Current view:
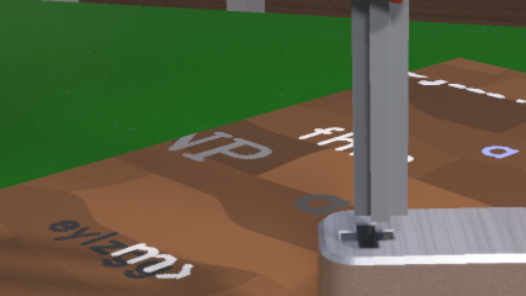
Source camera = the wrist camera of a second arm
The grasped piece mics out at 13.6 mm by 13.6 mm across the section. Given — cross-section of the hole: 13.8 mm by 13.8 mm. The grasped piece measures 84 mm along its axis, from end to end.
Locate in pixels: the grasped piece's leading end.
(380,212)

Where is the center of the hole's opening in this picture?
(367,235)

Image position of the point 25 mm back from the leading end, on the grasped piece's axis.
(380,117)

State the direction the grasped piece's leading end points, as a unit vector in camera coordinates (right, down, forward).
[0.05, 0.91, 0.41]

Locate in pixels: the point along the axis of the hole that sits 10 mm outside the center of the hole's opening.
(368,200)

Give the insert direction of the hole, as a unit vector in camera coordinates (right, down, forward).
[0.03, 0.85, 0.52]

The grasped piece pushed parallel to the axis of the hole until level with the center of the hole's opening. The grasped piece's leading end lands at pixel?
(379,244)

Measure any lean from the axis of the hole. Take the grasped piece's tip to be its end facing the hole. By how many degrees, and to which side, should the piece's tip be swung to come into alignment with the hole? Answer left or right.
2 degrees, left

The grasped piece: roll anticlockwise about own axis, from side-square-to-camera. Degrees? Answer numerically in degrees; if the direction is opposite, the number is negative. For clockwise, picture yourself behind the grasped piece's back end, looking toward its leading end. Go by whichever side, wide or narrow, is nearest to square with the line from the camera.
-1

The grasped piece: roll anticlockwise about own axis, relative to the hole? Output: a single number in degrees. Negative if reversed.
-6

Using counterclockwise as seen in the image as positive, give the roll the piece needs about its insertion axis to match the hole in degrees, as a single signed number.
6

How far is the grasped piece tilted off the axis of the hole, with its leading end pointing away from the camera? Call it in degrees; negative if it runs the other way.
-7

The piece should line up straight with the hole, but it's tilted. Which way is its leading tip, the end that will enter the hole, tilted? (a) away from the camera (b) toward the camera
b

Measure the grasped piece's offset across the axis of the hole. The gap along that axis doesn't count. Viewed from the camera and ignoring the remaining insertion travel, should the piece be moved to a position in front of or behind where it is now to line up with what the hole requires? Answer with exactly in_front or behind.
behind

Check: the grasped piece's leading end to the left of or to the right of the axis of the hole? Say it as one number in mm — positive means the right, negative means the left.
3.4

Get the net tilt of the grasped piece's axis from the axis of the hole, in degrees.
7
